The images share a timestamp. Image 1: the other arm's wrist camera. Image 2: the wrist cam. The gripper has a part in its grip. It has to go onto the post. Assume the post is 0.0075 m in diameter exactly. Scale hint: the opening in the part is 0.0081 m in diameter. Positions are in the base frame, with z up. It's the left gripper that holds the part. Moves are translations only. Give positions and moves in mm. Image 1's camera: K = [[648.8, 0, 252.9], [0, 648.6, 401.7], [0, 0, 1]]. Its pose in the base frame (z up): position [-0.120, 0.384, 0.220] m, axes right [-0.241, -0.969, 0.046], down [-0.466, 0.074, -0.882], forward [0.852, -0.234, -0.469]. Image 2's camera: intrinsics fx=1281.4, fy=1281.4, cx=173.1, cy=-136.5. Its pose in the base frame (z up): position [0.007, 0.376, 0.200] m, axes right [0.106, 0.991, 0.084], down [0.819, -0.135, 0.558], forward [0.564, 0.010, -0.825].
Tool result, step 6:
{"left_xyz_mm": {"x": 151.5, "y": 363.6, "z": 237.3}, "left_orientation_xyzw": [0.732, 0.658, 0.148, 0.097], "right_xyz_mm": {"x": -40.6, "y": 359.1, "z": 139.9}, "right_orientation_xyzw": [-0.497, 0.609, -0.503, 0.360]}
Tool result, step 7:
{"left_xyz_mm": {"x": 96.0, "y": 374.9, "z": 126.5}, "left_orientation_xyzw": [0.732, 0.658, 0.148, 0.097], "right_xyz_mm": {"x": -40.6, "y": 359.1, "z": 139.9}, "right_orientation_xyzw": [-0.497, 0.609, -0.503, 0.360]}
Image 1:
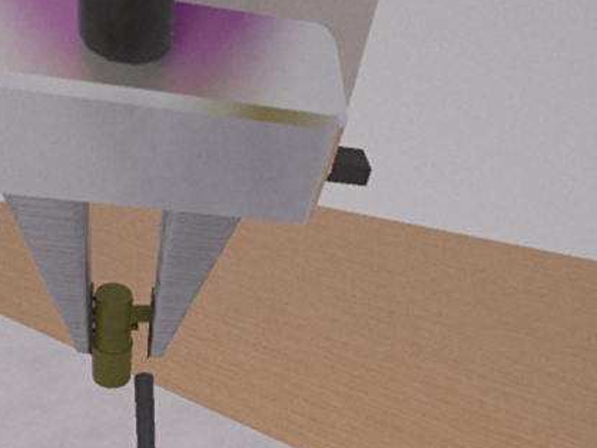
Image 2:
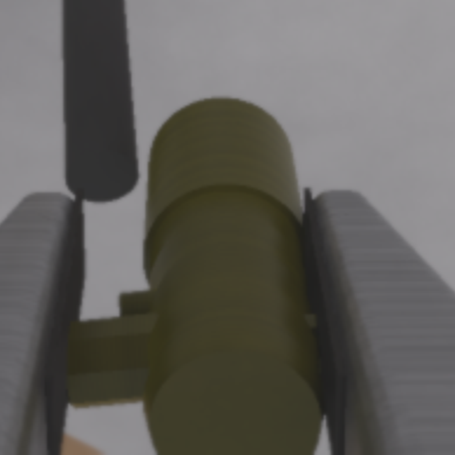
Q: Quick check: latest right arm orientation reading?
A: [-0.497, 0.609, -0.503, 0.360]
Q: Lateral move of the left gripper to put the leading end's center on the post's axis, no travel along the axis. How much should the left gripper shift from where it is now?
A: {"x": 2.5, "y": -12.0, "z": 0.0}
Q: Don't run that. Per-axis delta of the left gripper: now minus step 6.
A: {"x": -55.5, "y": 11.3, "z": -110.8}
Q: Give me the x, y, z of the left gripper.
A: {"x": 96.0, "y": 374.9, "z": 126.5}
